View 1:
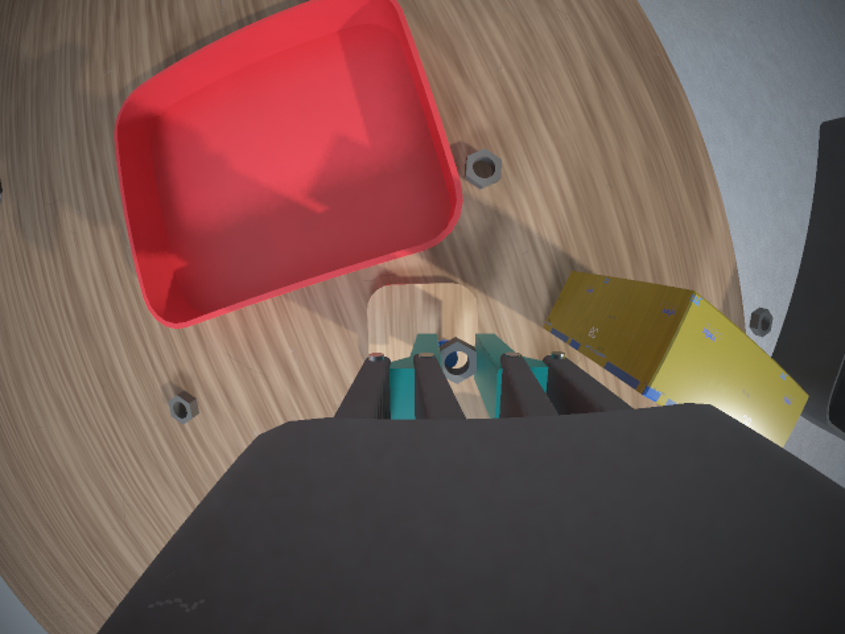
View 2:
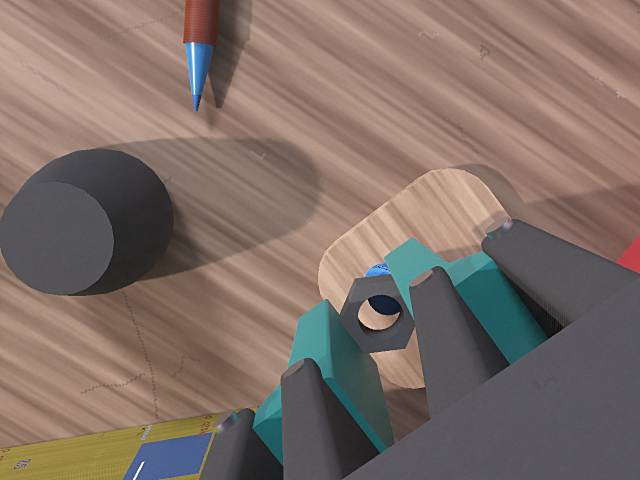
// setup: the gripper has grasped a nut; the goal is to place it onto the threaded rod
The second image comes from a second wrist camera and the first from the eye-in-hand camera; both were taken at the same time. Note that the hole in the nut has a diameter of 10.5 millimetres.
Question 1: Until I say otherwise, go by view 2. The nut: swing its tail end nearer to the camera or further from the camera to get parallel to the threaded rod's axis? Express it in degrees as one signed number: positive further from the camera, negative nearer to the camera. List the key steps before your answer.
Leading end at (378, 308)
10 mm back along its center line: (381, 319)
If it were straight, that would be at (381, 320)
The difference has a component of 1.3 px nearer to the camera
At about 4.31 px/mm, that's 1.3 / 4.31 = 0.3 mm
Its tail end leans asin(0.3 / 10) = 2° that way, so its leading end points further from the camera
=> +2
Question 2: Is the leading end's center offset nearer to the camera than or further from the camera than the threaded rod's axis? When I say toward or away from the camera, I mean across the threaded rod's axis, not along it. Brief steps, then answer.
View 2: leading end at (378, 308), threaded rod at (388, 296)
View 1: leading end at (455, 357), threaded rod at (447, 358)
Let g be the gap along the axis, d the offset away from view 2's camera, and s the offset to the right in view 2
s ≈ -3.3 mm
In view 2 it looks 1.8 mm out along the axis: 0.26 g + 0.96 d + 0.04 s = 1.8
In view 1 it looks 0.1 mm out along the axis: 0.28 g - 0.83 d - 0.48 s = 0.1
Solving: g = 0.4 mm, d = 1.9 mm
=> further
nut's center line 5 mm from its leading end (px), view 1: (456, 360)
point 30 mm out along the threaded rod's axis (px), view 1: (452, 381)
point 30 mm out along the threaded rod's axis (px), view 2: (403, 334)
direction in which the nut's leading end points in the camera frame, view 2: [0.01, -0.14, 0.99]
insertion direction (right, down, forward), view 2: [0.00, -0.17, 0.99]
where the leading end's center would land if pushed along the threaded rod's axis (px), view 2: (378, 308)
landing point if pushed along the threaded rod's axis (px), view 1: (455, 356)
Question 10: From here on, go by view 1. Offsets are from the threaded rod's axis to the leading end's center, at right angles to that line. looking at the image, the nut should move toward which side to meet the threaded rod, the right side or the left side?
the left side
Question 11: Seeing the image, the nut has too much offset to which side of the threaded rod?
The right
